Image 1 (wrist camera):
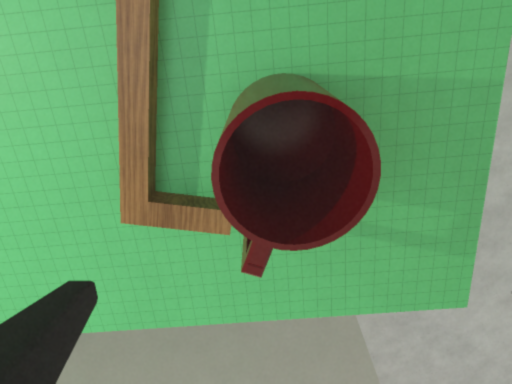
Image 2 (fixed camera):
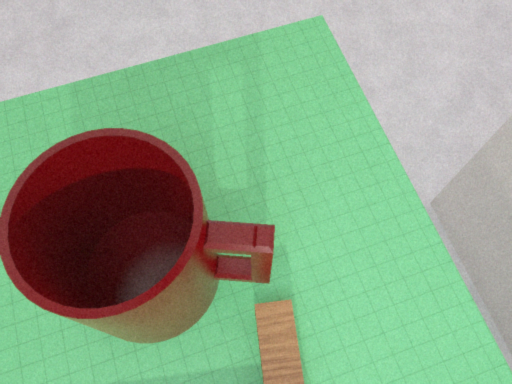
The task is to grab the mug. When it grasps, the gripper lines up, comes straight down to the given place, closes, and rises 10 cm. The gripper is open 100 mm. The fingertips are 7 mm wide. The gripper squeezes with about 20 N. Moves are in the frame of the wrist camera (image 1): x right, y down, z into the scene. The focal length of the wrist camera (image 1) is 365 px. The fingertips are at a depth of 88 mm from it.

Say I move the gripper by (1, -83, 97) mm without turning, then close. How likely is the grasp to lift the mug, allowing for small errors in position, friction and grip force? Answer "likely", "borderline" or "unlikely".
unlikely

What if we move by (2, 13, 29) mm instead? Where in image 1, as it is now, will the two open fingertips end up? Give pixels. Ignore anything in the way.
(142, 305) and (456, 302)

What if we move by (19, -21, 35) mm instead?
(197, 201) and (496, 197)
